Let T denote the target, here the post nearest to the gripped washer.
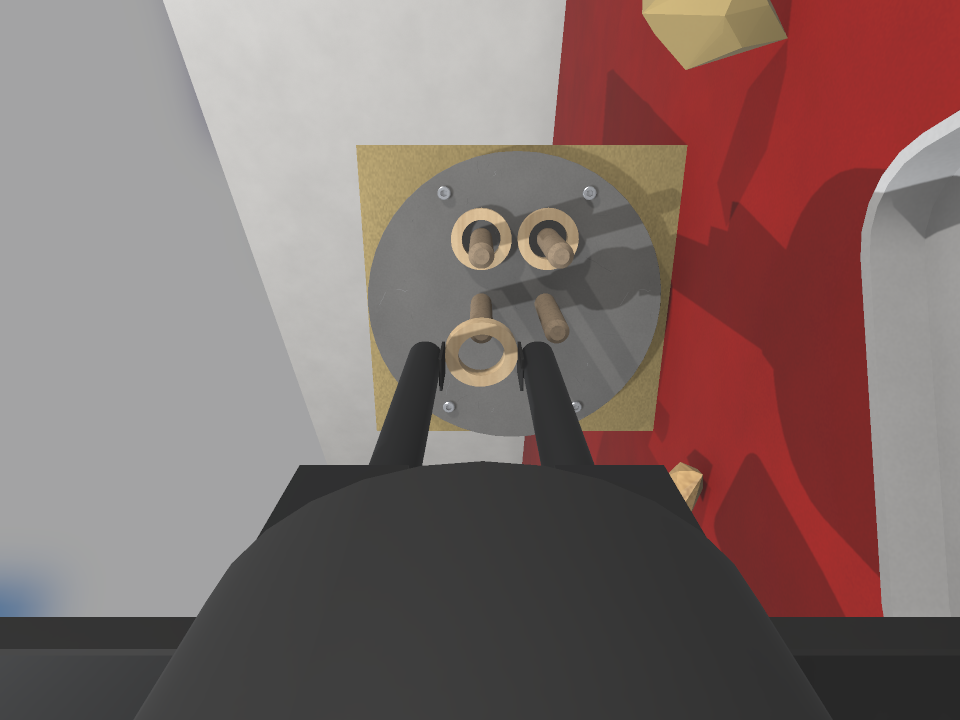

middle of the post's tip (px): (481, 333)
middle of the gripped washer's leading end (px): (480, 349)
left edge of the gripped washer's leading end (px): (445, 350)
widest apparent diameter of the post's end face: 15 px
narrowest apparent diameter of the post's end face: 15 px
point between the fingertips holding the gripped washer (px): (481, 356)
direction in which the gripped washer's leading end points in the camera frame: [-0.06, -0.49, 0.87]
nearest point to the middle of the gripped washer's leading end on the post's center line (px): (481, 340)
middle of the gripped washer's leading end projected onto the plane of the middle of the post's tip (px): (480, 341)

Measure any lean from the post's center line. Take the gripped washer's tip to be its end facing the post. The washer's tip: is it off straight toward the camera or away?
Toward, by 9°.

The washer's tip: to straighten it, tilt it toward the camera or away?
Away, by 9°.

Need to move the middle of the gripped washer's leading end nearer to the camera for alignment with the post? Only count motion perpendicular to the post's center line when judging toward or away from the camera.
yes

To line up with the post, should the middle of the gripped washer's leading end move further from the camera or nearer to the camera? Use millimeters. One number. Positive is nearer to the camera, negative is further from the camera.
3.2

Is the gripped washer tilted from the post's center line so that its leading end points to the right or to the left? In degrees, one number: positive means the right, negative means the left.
-4

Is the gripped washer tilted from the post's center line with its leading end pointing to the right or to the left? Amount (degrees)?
4 deg left
